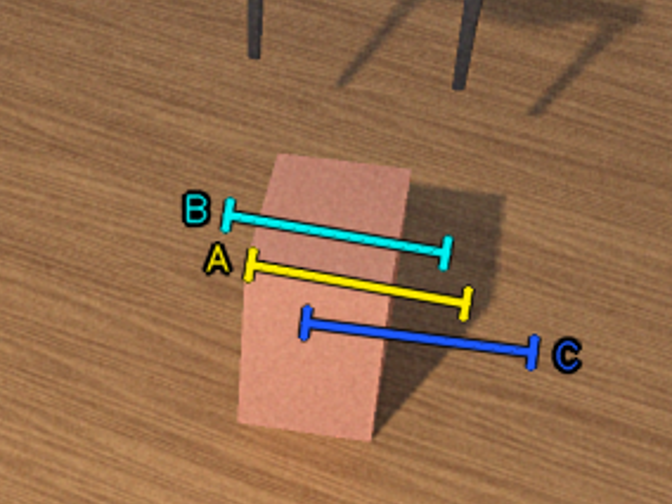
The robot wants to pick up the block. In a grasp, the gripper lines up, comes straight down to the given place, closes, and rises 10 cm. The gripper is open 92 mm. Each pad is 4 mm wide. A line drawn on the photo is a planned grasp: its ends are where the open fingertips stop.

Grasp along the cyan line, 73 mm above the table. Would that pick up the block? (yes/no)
yes
